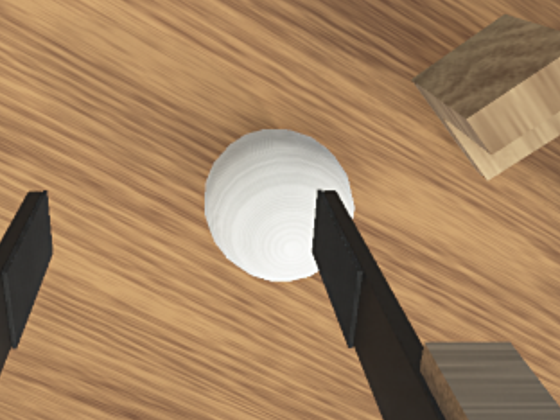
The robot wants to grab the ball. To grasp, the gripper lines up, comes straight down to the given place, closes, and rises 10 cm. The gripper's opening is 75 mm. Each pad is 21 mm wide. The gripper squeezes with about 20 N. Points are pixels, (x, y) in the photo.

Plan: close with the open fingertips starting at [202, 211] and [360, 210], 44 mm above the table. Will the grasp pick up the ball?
Yes
